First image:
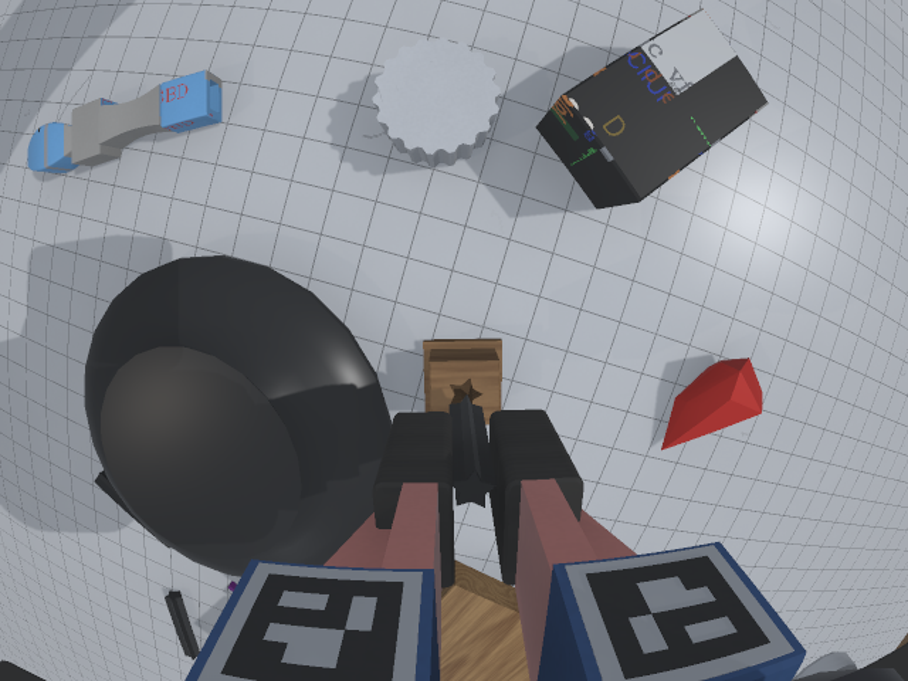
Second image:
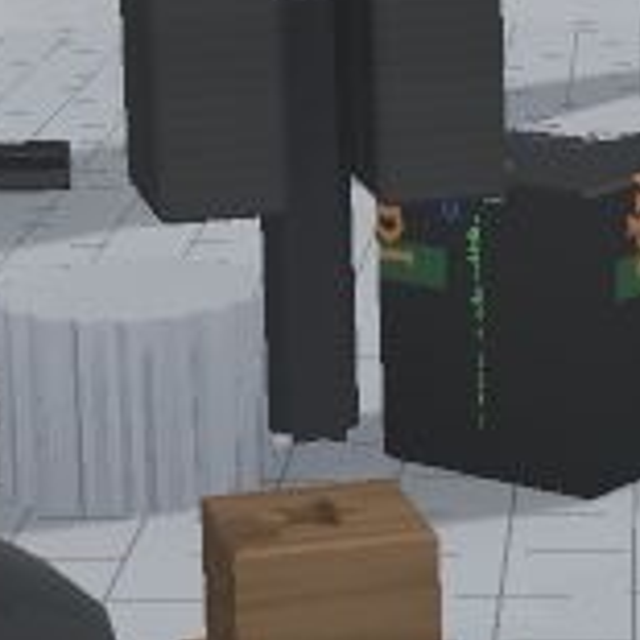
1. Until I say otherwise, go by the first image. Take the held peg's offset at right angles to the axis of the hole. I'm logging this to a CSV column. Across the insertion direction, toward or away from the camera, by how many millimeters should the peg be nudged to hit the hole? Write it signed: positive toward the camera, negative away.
1
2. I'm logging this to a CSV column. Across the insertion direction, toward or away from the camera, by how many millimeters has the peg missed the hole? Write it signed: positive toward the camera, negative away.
-1
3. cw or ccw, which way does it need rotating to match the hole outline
cw
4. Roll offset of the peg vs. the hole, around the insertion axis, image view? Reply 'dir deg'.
ccw 12
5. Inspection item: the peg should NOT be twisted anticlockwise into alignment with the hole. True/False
True
